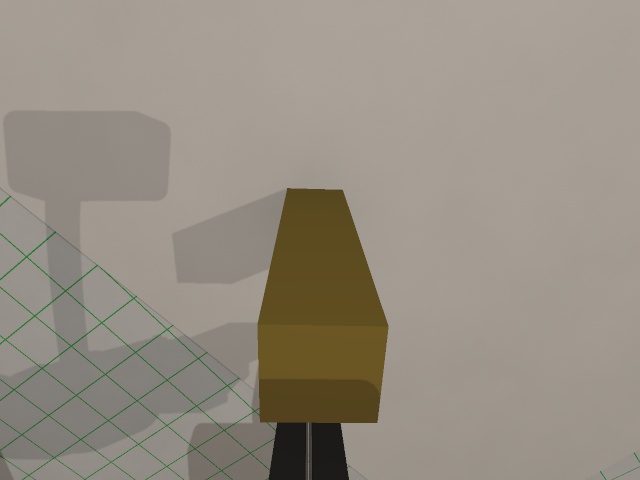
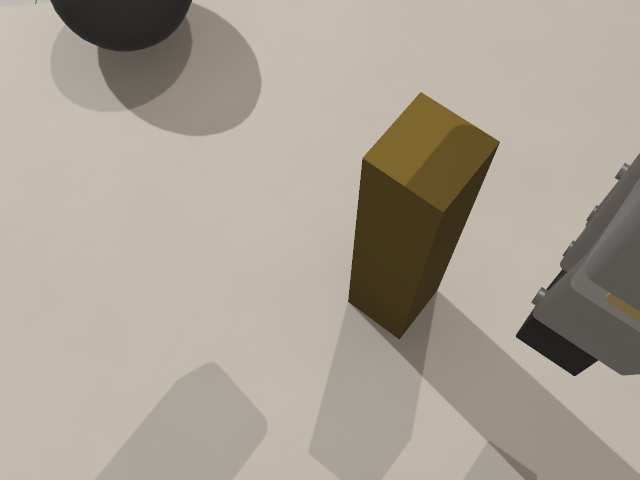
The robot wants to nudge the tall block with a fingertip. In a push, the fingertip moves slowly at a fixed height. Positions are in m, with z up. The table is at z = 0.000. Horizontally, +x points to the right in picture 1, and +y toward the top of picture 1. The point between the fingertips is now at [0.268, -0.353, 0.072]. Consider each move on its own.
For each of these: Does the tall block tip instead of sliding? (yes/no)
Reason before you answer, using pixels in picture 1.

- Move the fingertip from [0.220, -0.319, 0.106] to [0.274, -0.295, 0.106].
Center of mass: [316, 264]
Path: [131, 416] to [328, 339]
The push is 0.106 m up, and the edge of the base is 0.016 m past the center of mass.
Tipping takes table friction over about 0.2, and most tables have more.
Answer: yes

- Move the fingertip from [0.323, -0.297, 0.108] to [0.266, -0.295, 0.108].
Center of mass: [316, 264]
Path: [522, 347] to [299, 344]
The push is 0.108 m up, and the edge of the base is 0.014 m past the center of mass.
Tipping takes table friction over about 0.1, and most tables have more.
Answer: yes
